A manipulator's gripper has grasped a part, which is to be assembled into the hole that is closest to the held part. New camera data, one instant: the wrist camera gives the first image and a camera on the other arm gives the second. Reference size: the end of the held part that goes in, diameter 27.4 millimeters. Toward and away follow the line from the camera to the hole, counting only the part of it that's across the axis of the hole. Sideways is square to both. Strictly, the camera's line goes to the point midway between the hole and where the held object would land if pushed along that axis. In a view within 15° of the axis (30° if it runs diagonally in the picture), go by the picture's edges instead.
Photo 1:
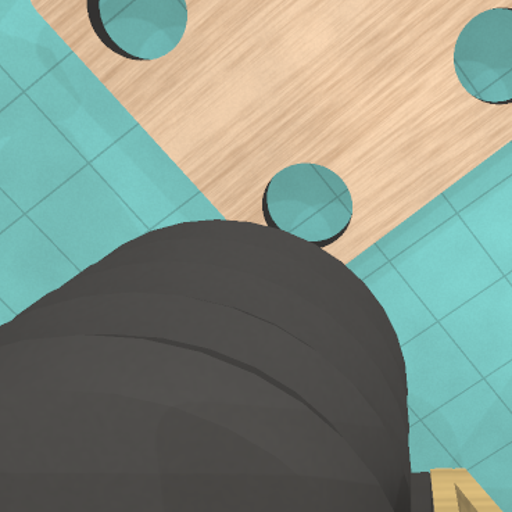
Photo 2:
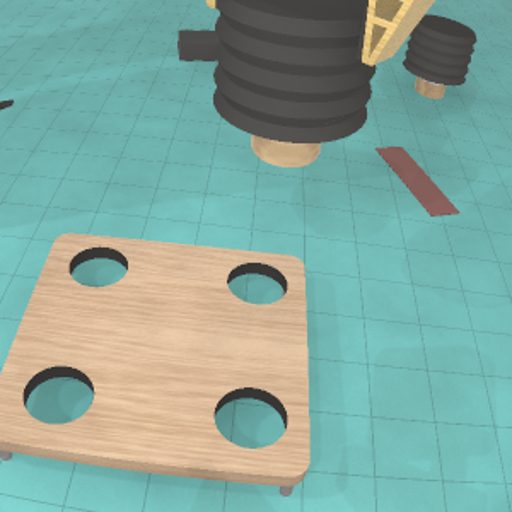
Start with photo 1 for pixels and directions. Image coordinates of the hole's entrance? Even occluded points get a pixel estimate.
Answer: (307, 207)
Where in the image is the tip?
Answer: (257, 334)
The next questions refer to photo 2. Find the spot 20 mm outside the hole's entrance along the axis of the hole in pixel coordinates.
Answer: (262, 249)
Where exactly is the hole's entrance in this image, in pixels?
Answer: (257, 282)
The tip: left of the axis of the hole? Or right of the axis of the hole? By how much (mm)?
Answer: right, 3 mm
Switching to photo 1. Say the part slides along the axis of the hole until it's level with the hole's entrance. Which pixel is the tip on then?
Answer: (307, 222)
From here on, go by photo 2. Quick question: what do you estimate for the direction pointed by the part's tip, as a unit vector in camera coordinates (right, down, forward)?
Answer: [-0.02, 0.70, 0.71]
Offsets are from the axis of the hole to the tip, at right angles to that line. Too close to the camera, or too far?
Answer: Too far.
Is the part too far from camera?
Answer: Yes
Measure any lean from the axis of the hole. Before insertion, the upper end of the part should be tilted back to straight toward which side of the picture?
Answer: Right
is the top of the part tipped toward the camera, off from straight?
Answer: yes
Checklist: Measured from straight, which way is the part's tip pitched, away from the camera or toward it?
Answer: The tip is pitched 2.7° away from the camera.
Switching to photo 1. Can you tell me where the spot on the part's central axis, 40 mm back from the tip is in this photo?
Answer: (186, 474)
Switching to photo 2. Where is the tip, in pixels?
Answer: (285, 148)
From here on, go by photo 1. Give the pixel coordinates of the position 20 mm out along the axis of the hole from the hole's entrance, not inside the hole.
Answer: (297, 228)
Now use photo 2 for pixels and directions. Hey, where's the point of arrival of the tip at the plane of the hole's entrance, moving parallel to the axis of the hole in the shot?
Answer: (264, 277)
